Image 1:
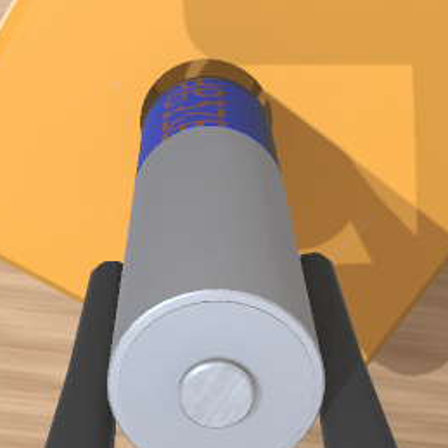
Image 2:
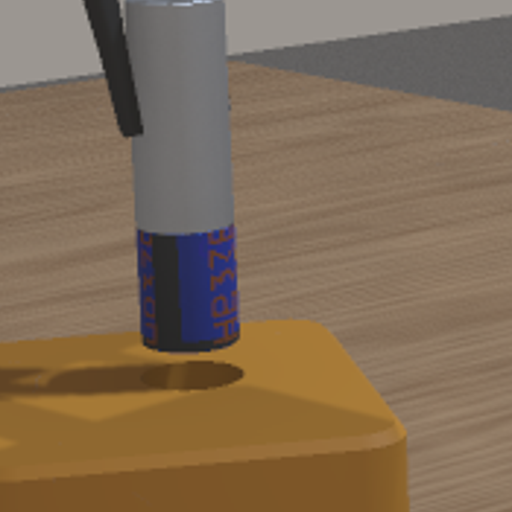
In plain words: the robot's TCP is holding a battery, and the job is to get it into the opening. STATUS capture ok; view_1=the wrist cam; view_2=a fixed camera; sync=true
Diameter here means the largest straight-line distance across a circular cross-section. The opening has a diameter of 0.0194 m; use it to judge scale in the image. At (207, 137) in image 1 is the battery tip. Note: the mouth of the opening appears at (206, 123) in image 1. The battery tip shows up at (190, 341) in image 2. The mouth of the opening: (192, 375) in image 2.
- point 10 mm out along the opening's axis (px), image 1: (207, 146)
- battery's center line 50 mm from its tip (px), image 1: (213, 304)
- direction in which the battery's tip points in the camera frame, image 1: [-0.03, -0.37, 0.93]
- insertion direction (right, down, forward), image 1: [-0.03, -0.37, 0.93]
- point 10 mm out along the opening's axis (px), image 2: (189, 323)
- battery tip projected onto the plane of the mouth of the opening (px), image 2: (192, 375)
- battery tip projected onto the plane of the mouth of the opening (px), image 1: (206, 123)
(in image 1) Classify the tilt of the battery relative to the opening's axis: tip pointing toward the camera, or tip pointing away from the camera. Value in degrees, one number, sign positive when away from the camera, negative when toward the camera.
0
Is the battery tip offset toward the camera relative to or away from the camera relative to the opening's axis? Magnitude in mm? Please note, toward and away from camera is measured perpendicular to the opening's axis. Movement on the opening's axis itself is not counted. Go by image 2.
0.0 mm
